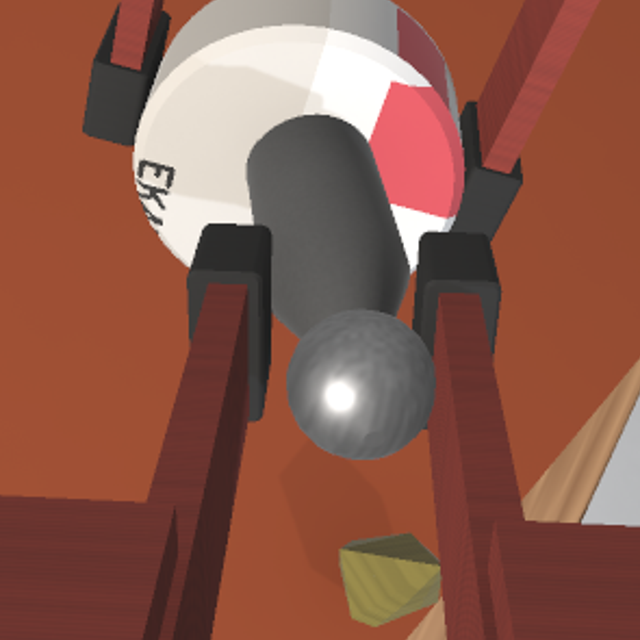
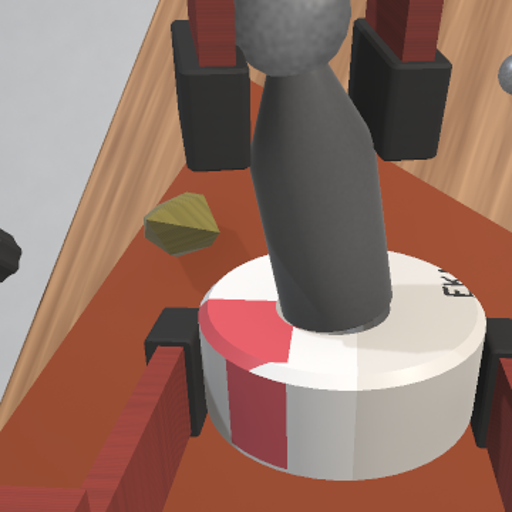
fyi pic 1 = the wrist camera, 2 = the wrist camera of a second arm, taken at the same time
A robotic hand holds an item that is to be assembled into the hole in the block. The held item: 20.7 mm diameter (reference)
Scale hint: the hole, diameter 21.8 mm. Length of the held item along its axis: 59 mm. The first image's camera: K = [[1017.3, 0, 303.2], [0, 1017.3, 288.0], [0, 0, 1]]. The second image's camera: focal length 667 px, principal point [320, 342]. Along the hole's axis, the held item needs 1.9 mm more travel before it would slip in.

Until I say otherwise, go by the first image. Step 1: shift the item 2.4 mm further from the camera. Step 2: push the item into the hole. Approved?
No. Tilt the item's back end 10° to the left, pivoting on its leading end. Then make that move, and guide it straight in.
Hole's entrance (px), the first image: [311, 176]
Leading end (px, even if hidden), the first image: [310, 169]
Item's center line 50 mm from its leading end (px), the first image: [361, 386]
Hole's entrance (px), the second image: [333, 305]
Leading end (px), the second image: [336, 302]
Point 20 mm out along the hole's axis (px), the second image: [335, 204]
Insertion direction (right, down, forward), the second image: [-0.01, 0.85, 0.52]
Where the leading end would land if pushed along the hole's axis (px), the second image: [336, 311]
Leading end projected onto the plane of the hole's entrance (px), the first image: [311, 163]
